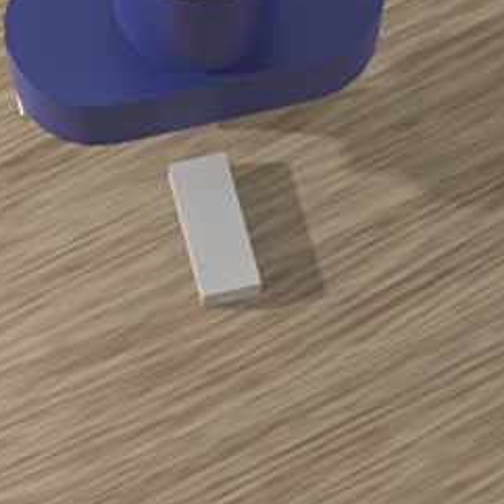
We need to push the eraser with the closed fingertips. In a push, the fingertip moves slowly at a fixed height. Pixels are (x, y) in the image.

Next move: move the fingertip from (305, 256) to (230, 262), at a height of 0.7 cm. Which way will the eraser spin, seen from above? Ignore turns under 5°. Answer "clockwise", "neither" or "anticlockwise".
clockwise
